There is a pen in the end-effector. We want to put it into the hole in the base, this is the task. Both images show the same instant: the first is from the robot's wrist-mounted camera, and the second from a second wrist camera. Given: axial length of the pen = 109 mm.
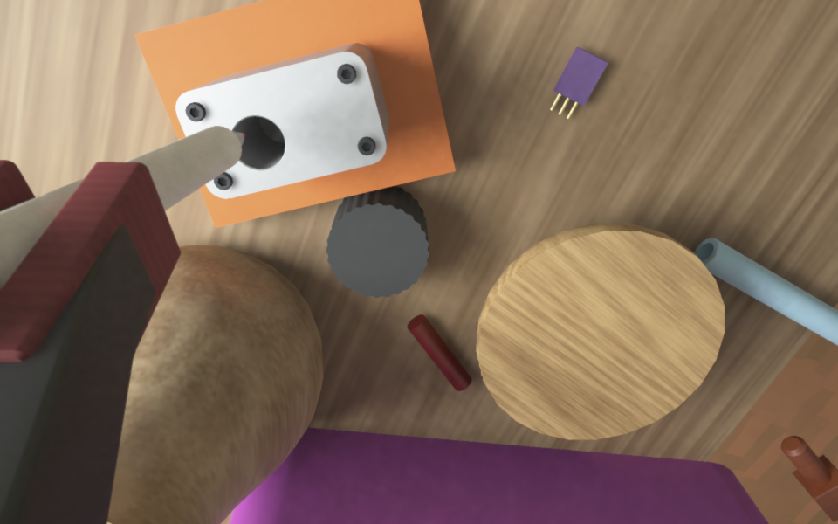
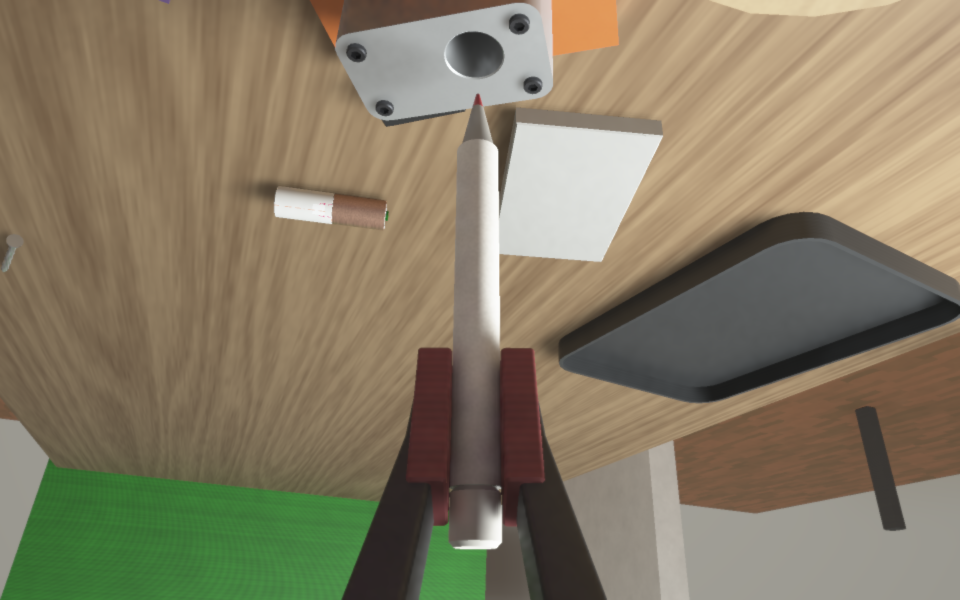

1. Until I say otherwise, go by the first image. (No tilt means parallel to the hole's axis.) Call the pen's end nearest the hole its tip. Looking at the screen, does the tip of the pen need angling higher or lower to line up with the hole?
Higher
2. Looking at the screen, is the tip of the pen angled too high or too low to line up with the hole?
Too low
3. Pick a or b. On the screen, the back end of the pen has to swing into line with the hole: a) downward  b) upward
a
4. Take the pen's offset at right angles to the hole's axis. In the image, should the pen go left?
No
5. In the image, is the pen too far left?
Yes
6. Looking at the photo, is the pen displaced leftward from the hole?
Yes
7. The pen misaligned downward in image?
No
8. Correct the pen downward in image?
Yes
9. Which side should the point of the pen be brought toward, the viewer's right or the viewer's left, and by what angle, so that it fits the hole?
The viewer's left, 2°
